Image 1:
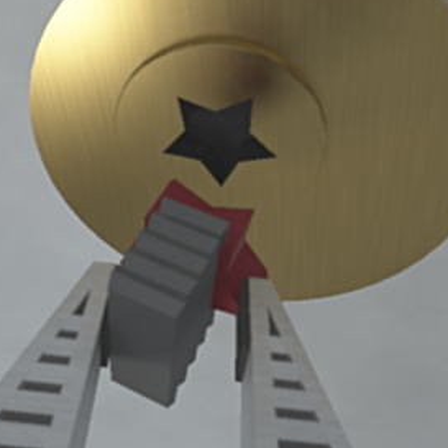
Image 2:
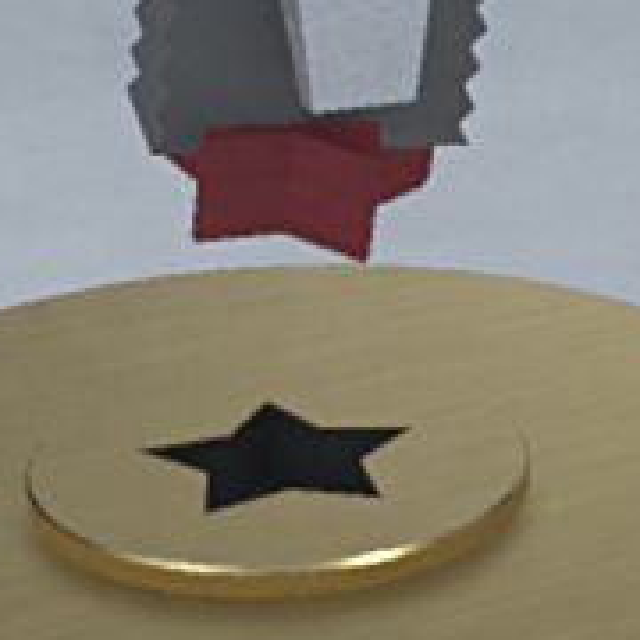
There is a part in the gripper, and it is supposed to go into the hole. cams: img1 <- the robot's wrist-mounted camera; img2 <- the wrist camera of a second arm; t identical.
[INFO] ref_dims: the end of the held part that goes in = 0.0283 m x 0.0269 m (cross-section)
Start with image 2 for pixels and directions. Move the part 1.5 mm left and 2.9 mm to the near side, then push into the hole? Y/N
No. Swing the part's tail end 7.1° left and 13.3° to the far side, pivoting on its leading end. Twist it 10.0° counterclockwise, as seen from its tail end. Then make that move, and slide it straight in.

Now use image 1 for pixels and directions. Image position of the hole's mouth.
[217, 139]

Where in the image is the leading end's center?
[209, 231]

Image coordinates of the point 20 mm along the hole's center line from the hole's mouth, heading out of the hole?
[204, 195]

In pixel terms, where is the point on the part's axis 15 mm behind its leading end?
[177, 287]

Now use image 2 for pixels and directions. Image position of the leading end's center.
[289, 193]

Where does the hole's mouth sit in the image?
[281, 456]

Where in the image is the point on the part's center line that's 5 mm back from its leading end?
[294, 152]

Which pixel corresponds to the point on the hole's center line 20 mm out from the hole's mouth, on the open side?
[276, 279]

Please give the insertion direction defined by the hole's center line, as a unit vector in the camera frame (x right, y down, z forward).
[-0.04, 0.95, 0.32]

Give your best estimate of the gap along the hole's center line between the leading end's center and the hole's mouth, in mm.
28.3

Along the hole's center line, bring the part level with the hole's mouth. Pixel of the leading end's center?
[295, 444]

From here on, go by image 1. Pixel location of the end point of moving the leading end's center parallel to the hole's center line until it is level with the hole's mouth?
[226, 148]

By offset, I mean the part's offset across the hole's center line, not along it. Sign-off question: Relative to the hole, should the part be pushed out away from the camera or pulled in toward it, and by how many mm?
In toward the camera, 2.0 mm

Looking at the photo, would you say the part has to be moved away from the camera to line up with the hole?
No
